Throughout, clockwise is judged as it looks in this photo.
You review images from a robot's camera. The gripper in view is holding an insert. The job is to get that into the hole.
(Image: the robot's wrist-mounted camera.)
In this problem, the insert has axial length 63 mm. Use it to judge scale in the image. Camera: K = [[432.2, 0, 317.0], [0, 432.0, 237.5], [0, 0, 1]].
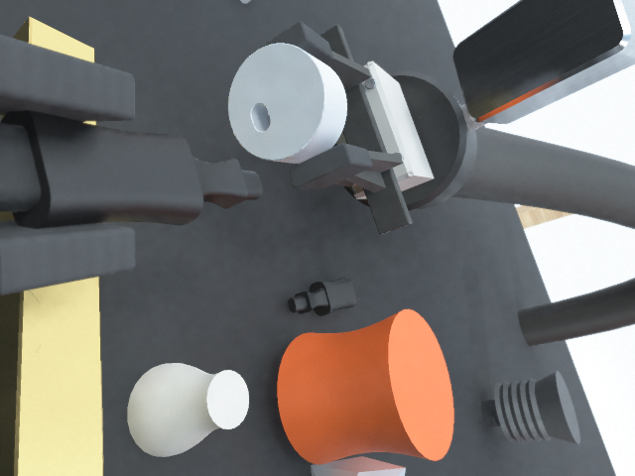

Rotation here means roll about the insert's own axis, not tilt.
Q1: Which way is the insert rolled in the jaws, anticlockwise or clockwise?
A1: anticlockwise

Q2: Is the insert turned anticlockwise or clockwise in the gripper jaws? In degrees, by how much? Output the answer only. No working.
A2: 24° anticlockwise
